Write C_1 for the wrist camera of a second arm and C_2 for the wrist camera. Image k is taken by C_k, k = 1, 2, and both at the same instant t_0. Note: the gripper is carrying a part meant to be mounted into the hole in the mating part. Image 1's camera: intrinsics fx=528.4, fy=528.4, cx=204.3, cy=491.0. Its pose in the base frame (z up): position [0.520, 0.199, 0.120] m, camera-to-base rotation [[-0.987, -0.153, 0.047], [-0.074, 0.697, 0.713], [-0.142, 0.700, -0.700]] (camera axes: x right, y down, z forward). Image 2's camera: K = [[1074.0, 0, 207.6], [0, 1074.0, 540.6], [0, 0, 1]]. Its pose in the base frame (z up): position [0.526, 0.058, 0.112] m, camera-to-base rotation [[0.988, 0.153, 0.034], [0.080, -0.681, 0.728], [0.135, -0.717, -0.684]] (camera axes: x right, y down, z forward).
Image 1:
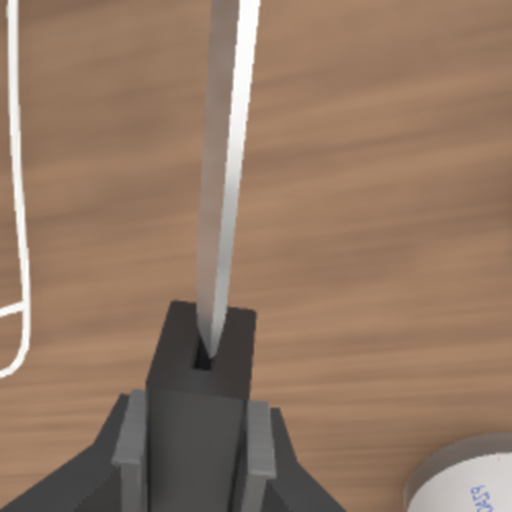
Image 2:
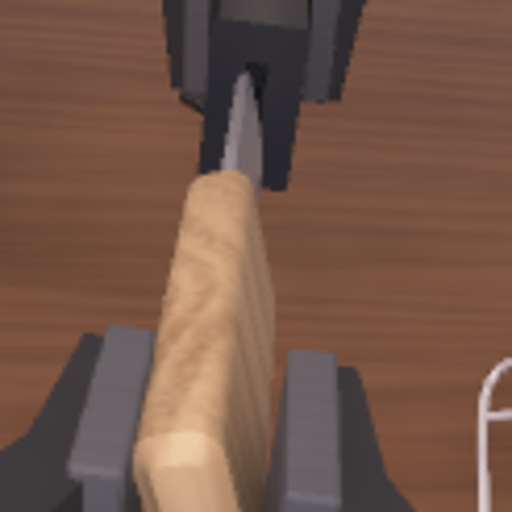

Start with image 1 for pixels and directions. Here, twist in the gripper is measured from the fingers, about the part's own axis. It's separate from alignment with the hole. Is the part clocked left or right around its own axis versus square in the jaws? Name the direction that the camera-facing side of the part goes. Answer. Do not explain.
Right
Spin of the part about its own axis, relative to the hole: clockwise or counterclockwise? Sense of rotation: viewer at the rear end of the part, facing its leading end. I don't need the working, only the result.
Counterclockwise
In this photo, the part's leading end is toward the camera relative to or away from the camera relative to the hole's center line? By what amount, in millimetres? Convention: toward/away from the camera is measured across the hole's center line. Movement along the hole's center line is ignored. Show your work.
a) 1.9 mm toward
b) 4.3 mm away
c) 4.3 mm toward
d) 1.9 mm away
Image 1: leading end at [206, 340], hole at [206, 344]
Image 2: leading end at [252, 101], hole at [251, 109]
Let g be the gap along the axis, d the offset away from image 1's camera, and s the offset to the right in image 1
s ≈ -0.1 mm
In image 1 it looks 0.6 mm out along the axis: 0.85 g + 0.53 d = 0.6
In image 2 it looks -1.2 mm out along the axis: 0.33 g + 0.94 d + 0.06 s = -1.2
Solving: g = 1.9 mm, d = -1.9 mm
Answer: a
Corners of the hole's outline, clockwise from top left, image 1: [202, 322], [218, 324], [210, 369], [193, 367]
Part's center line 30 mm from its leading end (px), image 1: [222, 131]
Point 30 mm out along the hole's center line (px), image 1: [222, 145]
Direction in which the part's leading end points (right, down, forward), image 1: [-0.07, 0.67, 0.74]
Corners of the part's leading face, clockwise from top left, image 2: [244, 73], [249, 72], [260, 128], [255, 129]
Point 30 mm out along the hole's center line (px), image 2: [243, 177]
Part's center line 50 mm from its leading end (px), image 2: [236, 227]
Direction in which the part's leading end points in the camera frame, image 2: [0.08, -0.65, 0.75]
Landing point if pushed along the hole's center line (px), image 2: [253, 97]
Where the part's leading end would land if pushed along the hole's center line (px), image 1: [205, 351]
